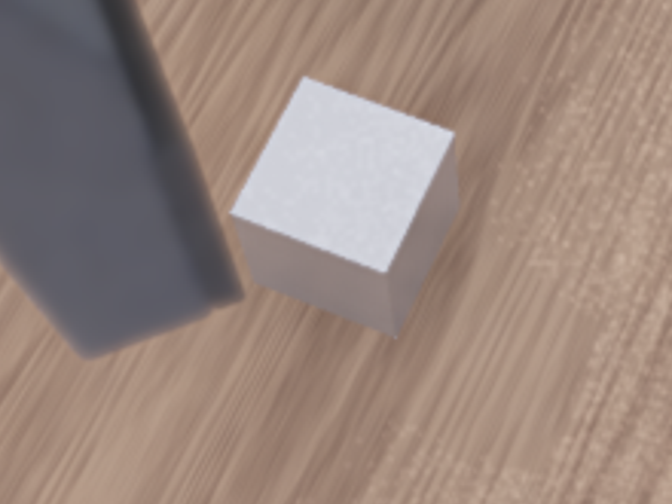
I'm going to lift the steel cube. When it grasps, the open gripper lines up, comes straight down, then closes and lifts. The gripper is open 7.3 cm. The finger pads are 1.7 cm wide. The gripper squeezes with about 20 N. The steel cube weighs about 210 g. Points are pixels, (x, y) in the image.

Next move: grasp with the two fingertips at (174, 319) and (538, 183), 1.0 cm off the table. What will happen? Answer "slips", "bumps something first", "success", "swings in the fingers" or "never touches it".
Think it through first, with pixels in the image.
Way in: clear.
The fingers overlap it by 2.1 cm from their tips.
Width at the pads: 4.1 cm
Once gripped, the pads press on it head-on.
Weight: about 210 g
Center of mass: (350, 210), 0.5 cm horizontally from the middle of where it's gripped
The pads can hold that.
Answer: success
